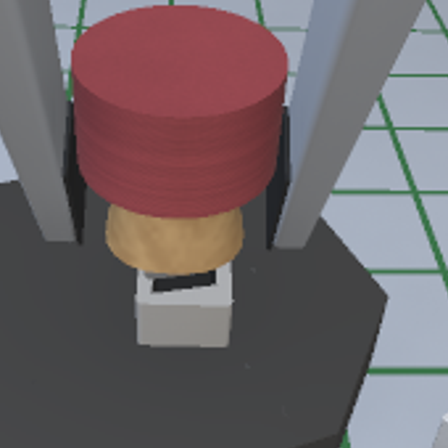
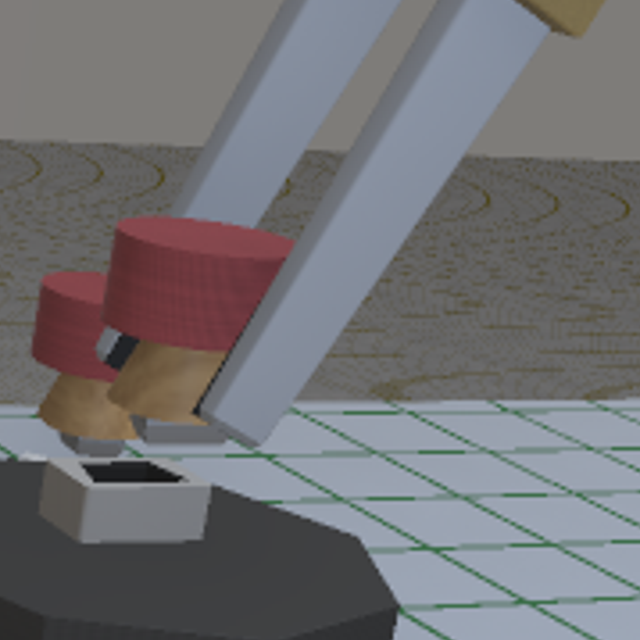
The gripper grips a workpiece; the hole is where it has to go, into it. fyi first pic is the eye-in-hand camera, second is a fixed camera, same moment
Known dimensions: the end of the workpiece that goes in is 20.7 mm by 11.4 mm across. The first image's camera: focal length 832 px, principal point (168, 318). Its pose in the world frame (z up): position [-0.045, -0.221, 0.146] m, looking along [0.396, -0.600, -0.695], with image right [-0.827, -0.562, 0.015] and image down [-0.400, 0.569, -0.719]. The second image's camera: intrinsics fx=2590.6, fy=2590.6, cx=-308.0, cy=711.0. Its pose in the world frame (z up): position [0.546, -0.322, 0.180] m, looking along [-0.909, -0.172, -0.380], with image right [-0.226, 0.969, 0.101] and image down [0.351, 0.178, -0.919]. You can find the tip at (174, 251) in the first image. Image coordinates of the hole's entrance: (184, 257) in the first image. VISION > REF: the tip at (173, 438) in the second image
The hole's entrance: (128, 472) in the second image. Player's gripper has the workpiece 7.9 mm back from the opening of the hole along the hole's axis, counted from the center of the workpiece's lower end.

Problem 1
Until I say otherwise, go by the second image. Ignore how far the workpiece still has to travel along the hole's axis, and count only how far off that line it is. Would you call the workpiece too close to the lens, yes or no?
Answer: No
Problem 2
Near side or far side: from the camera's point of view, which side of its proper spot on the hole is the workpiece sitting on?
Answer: Far side
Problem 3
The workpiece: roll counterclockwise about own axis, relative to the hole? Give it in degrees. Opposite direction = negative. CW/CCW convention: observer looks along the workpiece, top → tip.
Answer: 0
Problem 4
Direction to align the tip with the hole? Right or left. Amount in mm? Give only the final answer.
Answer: Left, 8 mm
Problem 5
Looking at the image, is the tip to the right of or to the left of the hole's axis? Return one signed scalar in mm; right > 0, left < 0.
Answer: 8
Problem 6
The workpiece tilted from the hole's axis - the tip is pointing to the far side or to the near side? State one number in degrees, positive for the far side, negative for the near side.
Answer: 0
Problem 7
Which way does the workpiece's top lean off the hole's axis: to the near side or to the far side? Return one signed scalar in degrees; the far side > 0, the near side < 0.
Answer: 0
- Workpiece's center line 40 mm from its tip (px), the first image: (179, 63)
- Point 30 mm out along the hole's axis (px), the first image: (189, 133)
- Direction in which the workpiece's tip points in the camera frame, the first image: [-0.02, 0.71, 0.70]
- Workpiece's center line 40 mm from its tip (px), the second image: (209, 244)
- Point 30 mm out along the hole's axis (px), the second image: (153, 329)
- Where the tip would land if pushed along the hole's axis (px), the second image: (166, 475)
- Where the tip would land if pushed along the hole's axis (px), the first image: (173, 281)
